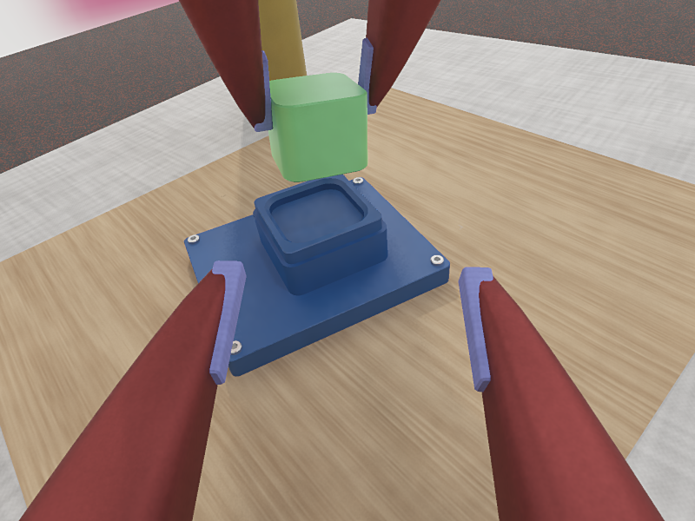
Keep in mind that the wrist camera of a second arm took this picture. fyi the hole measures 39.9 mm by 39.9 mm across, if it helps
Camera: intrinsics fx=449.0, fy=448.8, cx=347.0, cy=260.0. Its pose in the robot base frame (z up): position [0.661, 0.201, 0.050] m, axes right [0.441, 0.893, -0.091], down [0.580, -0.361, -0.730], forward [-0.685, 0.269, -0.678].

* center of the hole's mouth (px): (315,207)
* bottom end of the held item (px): (318,159)
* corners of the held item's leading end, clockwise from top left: (270,151), (343,138), (370,168), (288,184)
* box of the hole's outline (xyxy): [263, 176, 370, 244]
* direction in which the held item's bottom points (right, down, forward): [0.04, 0.79, 0.61]
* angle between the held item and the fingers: 20°
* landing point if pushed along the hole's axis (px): (326,211)

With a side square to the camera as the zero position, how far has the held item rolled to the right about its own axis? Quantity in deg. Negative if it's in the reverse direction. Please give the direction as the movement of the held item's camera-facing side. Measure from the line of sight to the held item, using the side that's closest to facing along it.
14

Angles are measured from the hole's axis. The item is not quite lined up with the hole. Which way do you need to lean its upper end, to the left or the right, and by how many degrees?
To the left, 4°

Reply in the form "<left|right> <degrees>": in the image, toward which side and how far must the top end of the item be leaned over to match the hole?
left 4

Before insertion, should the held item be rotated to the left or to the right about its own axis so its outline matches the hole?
right

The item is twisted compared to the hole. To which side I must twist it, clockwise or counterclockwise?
Counterclockwise

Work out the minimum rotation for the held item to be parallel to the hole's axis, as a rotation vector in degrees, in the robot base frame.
[5, 4, 0]

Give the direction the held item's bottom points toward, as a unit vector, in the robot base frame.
[0.06, -0.09, -0.99]

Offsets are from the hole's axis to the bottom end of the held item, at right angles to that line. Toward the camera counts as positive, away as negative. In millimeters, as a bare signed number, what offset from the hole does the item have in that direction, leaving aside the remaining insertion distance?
5

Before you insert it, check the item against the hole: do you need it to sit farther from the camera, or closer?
Farther

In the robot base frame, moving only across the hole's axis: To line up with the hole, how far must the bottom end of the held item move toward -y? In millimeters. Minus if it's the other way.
3

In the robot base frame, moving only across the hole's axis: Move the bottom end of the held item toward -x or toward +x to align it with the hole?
-x

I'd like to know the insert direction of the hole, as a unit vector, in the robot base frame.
[0.00, 0.00, -1.00]

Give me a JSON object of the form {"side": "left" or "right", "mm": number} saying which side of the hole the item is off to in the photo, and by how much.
{"side": "right", "mm": 5}

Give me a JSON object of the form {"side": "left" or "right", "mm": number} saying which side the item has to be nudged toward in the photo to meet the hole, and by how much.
{"side": "left", "mm": 5}

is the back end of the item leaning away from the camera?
yes
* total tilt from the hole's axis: 6°
